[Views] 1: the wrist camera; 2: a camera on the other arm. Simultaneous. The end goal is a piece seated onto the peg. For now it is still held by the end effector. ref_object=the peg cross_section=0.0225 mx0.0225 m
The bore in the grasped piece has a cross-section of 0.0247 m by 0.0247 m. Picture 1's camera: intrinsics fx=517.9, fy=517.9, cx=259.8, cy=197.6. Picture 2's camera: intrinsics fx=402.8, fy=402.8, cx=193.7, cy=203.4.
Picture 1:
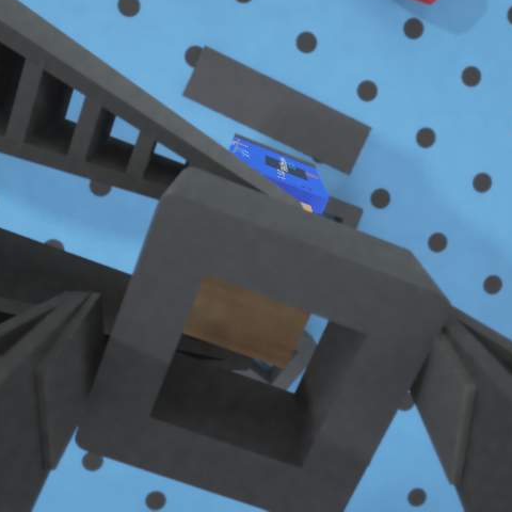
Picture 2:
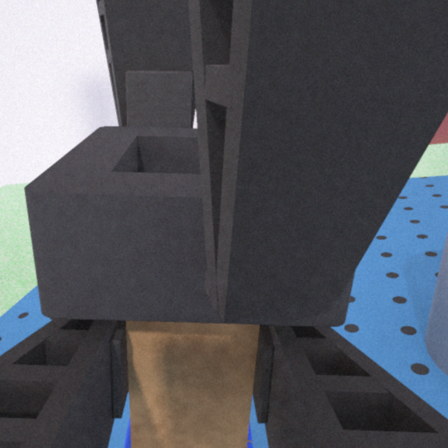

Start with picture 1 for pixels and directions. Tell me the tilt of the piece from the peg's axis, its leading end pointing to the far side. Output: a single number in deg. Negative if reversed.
0
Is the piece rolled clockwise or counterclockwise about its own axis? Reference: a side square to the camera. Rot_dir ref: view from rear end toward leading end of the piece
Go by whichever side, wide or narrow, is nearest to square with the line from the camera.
Clockwise
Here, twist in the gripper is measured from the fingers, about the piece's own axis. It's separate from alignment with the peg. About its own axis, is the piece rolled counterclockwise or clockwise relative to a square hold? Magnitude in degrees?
20° clockwise
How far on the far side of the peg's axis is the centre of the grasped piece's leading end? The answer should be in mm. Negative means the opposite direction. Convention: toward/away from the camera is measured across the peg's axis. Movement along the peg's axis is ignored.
0.3
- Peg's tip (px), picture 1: [253, 302]
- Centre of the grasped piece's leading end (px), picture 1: [257, 315]
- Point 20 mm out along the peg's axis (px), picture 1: [250, 360]
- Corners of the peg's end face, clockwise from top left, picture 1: [218, 229], [330, 271], [285, 369], [178, 331]
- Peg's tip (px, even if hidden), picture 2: [194, 275]
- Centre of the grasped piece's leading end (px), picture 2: [195, 249]
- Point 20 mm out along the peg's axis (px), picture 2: [197, 175]
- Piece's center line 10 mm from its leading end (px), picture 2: [196, 200]
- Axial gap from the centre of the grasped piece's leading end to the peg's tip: 5.0 mm
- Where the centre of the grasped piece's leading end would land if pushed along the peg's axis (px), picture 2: [194, 272]
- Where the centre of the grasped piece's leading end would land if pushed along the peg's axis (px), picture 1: [257, 303]
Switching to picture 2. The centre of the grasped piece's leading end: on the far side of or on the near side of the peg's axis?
Far side
